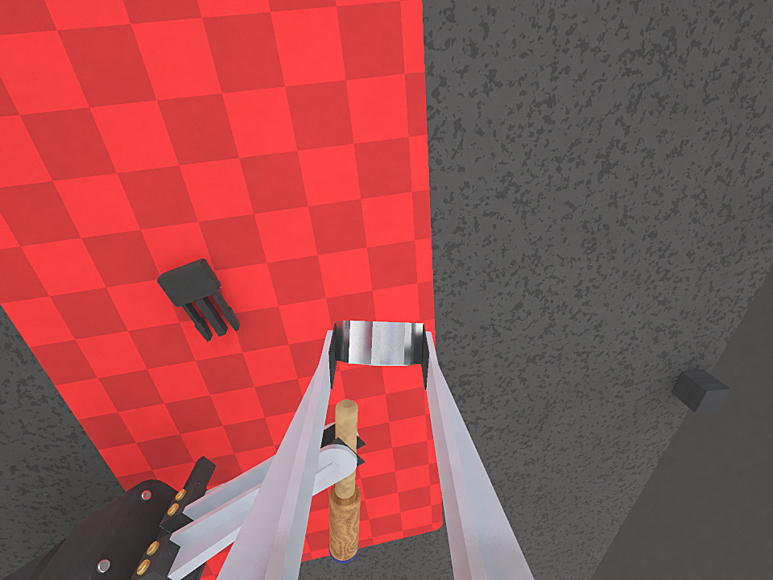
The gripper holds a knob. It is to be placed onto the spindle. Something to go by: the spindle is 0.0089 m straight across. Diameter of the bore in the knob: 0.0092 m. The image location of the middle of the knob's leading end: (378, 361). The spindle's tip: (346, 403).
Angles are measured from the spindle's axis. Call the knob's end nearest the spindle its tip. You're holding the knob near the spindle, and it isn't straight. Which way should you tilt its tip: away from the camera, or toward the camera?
away
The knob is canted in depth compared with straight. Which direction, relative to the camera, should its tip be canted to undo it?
Away from the camera
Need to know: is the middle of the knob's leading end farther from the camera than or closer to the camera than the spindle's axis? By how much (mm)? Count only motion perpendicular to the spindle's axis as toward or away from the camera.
Farther, 10 mm
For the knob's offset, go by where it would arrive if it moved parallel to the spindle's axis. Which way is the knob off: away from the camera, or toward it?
away
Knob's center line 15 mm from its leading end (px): (380, 324)
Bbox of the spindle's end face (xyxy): [340, 399, 353, 407]
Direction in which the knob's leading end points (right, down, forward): [-0.04, 1.00, -0.09]
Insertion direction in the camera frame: [-0.06, 0.90, 0.43]
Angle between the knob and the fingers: 122 deg
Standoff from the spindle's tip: 14 mm
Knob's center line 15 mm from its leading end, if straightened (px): (380, 329)
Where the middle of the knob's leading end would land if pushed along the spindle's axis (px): (377, 388)
